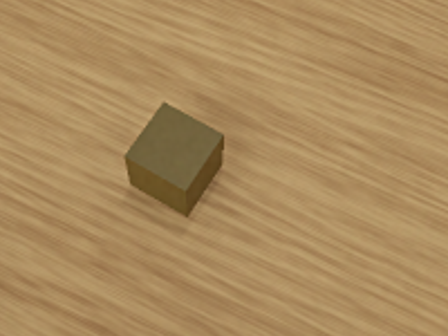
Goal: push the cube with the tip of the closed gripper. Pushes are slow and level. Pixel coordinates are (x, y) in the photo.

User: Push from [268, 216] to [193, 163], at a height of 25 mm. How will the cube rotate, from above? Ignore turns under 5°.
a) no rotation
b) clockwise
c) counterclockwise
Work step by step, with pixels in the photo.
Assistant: In the photo, it goes mostly left.
The center of mass is at [175, 160]. Projected to the push's height, it's at [174, 150].
The push's line passes through the center of mass.
Pushing left, through the center of mass, slides it with almost no turn.
Answer: a
